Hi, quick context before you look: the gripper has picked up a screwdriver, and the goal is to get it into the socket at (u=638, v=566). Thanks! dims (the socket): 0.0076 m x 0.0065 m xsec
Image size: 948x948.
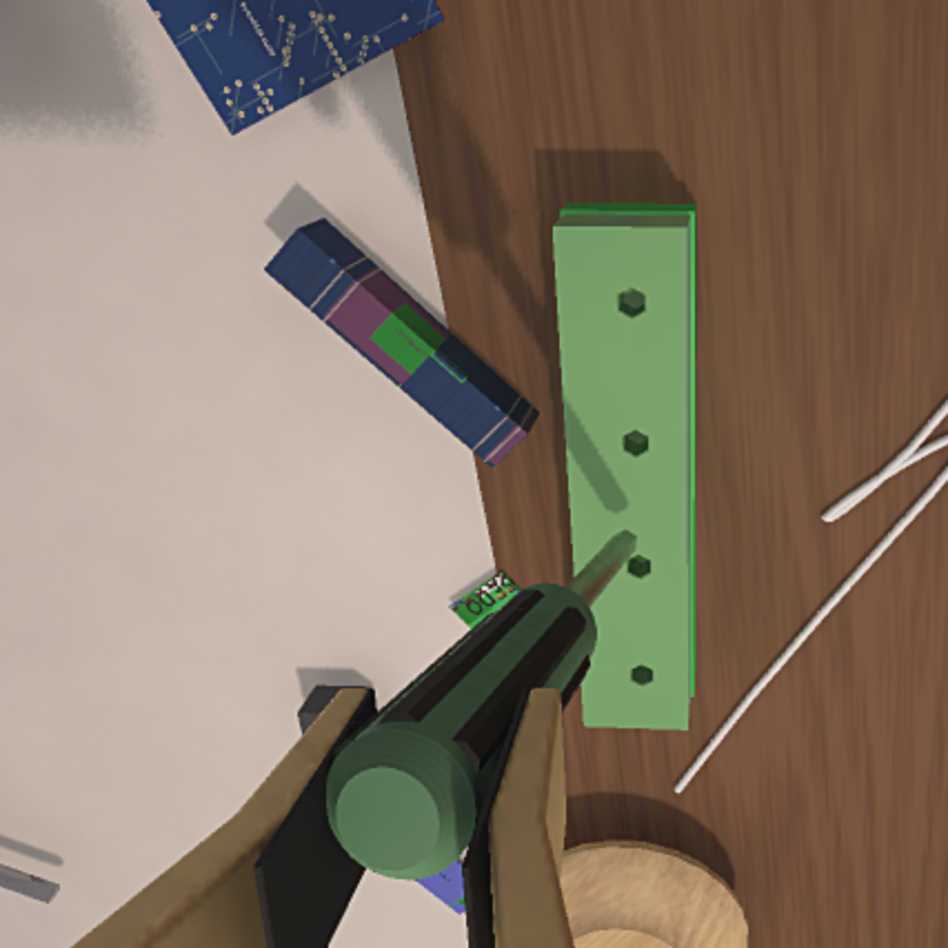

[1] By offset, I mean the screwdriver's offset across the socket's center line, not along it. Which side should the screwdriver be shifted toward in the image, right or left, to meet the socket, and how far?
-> Right, 4.8 mm

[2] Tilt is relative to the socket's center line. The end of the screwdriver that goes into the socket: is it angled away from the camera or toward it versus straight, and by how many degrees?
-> Away from the camera, 16.5°

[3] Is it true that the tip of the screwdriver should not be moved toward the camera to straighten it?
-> No

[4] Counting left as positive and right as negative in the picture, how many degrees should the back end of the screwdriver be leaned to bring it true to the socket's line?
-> -7.8°

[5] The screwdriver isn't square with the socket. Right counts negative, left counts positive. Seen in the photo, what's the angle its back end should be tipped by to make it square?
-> -7.8°

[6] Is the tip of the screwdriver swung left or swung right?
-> It's swung right.

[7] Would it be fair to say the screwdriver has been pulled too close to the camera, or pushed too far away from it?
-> pulled

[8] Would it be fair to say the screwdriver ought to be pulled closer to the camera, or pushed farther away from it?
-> pushed
